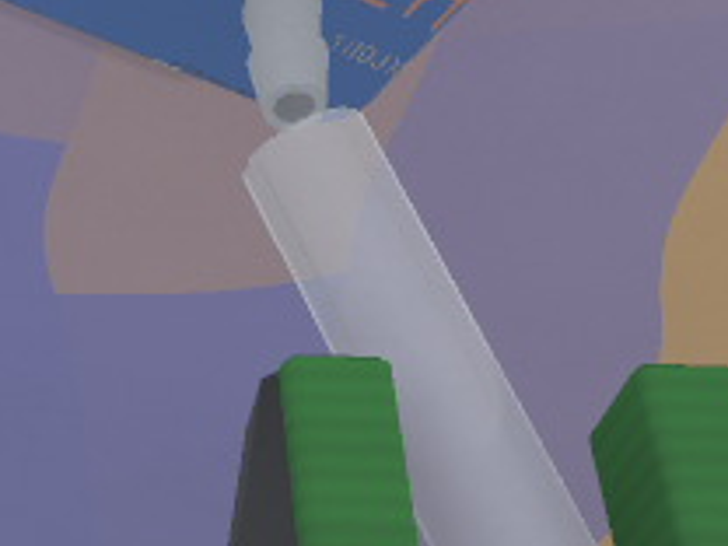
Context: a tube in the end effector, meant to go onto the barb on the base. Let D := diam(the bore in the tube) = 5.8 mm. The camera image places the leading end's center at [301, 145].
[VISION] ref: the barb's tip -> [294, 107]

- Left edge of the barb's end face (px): [261, 112]
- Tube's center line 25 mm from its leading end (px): [485, 494]
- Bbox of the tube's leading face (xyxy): [241, 104, 361, 183]
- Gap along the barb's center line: 4.5 mm
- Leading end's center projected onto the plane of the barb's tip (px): [294, 94]
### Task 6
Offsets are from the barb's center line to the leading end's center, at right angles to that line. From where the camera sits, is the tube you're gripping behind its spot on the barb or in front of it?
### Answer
In front
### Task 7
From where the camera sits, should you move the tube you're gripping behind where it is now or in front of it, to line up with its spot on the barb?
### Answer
Behind
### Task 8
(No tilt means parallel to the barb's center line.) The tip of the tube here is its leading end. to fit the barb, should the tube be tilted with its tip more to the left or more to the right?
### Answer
right
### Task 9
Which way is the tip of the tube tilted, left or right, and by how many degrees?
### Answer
Left, 18 degrees
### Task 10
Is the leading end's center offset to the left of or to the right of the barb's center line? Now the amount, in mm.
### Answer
Right, 0.1 mm
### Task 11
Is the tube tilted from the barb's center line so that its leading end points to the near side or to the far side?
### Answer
Near side
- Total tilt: 27°
